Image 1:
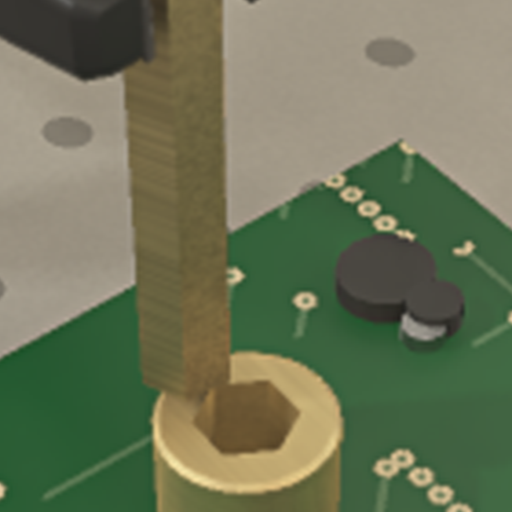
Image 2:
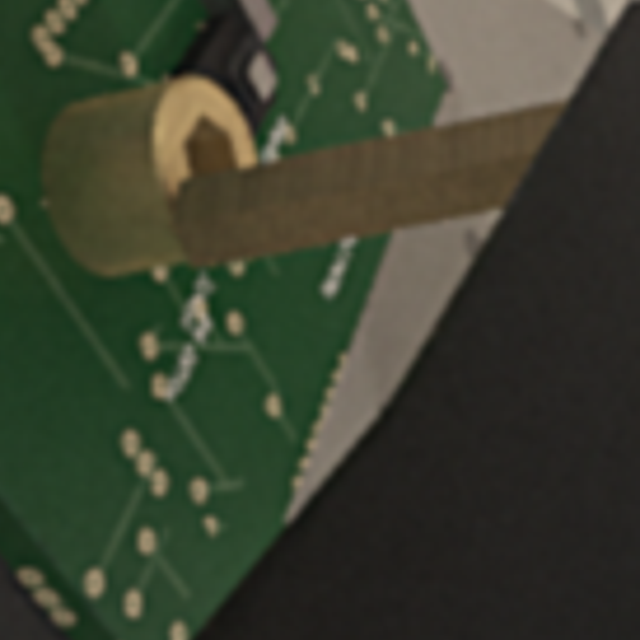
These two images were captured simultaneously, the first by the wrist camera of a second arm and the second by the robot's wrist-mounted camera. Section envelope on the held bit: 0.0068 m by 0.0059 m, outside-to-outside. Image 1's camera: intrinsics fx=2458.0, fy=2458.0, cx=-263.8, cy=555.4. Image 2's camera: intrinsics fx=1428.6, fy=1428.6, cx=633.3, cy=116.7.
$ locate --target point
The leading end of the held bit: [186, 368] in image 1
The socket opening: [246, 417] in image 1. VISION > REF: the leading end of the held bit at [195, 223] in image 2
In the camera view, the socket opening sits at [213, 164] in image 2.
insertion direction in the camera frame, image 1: [0.17, 0.62, 0.77]
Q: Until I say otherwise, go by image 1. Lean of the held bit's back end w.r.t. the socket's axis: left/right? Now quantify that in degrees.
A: 0 deg
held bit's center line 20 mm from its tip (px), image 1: [177, 153]
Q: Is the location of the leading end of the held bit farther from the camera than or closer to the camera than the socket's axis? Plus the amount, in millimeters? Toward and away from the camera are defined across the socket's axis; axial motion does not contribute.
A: 4 mm farther
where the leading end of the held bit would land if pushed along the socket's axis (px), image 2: [189, 224]
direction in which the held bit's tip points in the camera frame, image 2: [-0.95, 0.19, 0.25]
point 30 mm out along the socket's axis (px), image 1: [241, 79]
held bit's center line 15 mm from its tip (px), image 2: [398, 183]
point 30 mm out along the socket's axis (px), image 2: [618, 79]
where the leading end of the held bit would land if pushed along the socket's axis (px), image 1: [186, 373]
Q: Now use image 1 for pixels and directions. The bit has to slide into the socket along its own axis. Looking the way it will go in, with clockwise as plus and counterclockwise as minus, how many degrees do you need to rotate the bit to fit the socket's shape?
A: +23°
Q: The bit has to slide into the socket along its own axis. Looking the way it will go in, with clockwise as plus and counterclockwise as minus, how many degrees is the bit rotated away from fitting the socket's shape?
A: -23°
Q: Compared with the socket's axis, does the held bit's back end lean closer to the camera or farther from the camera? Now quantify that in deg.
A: 0 deg
